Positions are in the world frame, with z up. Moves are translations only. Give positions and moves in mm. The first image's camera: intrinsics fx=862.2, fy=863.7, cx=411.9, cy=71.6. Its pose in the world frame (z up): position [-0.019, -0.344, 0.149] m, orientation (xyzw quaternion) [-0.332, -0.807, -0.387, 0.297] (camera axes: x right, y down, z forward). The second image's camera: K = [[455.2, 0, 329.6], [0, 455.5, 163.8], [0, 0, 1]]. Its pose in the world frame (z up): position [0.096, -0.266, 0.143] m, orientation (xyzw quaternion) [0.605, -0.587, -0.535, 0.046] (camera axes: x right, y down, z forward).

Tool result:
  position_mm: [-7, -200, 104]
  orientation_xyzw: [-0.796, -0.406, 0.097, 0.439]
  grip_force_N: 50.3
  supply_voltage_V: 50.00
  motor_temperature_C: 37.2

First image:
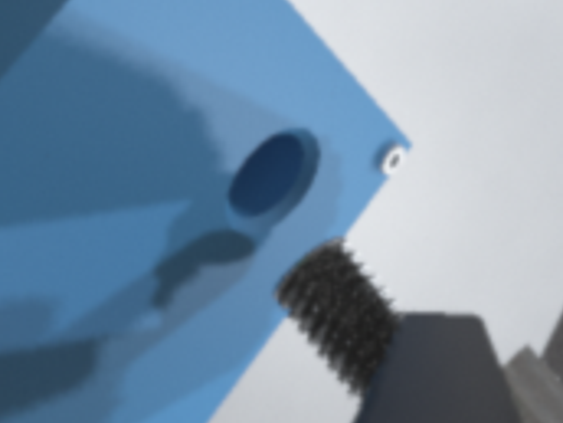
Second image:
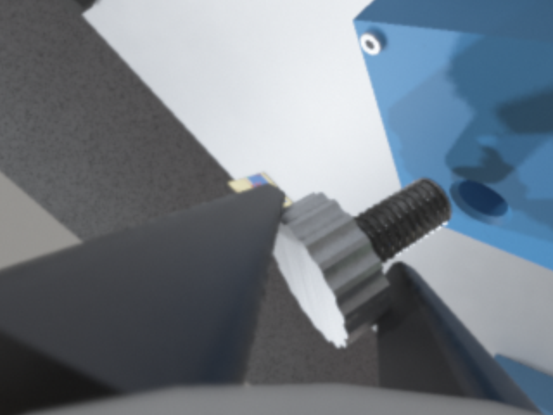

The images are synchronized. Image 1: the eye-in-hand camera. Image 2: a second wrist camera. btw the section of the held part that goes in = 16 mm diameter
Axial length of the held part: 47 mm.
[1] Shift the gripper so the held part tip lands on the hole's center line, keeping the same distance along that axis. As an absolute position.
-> [-14, -210, 104]

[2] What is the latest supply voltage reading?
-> 50.00 V

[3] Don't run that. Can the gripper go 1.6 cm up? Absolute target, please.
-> [-7, -200, 120]
